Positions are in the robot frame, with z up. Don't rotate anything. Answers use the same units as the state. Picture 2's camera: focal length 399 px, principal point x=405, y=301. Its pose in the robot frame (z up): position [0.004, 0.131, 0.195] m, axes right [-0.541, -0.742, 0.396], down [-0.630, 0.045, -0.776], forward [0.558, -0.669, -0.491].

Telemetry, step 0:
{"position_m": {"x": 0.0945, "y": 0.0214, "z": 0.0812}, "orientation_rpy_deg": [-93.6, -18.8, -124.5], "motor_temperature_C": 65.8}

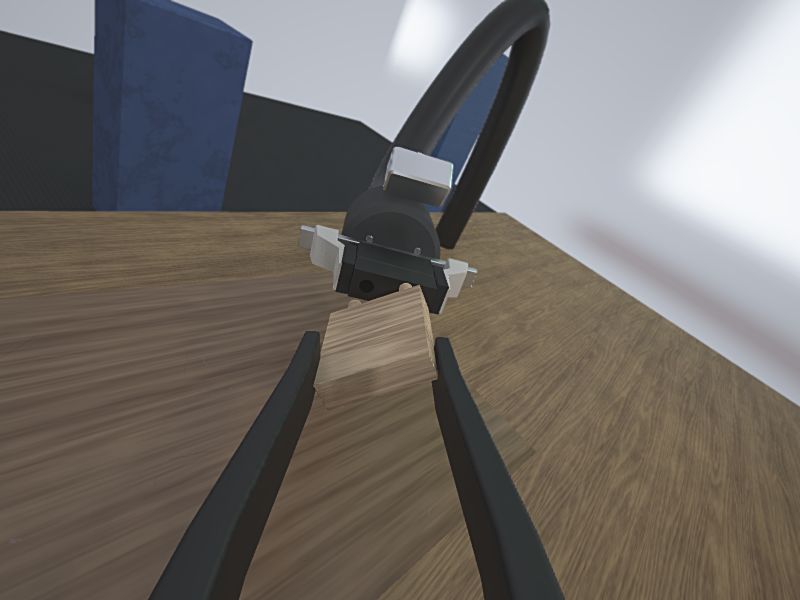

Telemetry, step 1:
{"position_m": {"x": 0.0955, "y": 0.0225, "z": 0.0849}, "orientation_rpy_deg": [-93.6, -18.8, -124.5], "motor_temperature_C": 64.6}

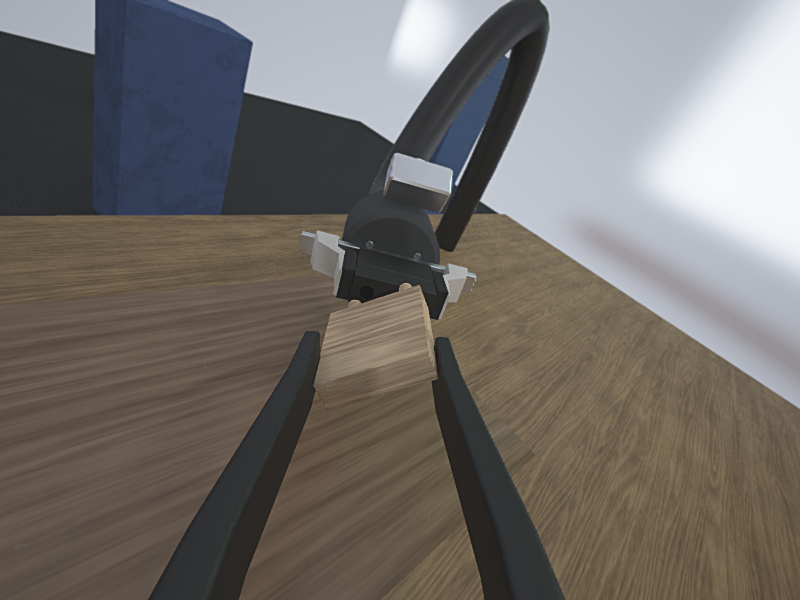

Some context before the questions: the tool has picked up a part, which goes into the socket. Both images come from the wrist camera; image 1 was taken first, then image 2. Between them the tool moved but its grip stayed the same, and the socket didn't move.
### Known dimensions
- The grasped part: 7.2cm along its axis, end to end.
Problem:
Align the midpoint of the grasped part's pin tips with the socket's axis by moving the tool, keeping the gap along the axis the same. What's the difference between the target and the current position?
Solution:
{"x": -0.0046, "y": -0.0063, "z": -0.0012}

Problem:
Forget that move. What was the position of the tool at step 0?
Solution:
{"x": 0.0945, "y": 0.0214, "z": 0.0812}

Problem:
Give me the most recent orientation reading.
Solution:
[-93.6, -18.8, -124.5]

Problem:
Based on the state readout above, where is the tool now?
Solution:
{"x": 0.0955, "y": 0.0225, "z": 0.0849}
